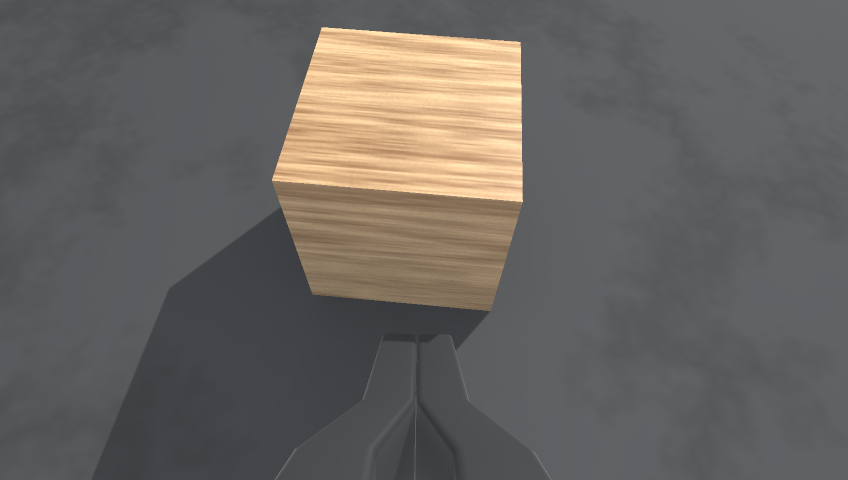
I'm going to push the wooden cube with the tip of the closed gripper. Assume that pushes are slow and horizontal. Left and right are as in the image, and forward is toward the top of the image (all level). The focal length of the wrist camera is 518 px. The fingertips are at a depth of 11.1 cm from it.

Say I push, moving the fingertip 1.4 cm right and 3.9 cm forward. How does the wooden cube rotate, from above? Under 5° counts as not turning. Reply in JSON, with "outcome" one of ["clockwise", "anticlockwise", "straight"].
{"outcome": "anticlockwise"}
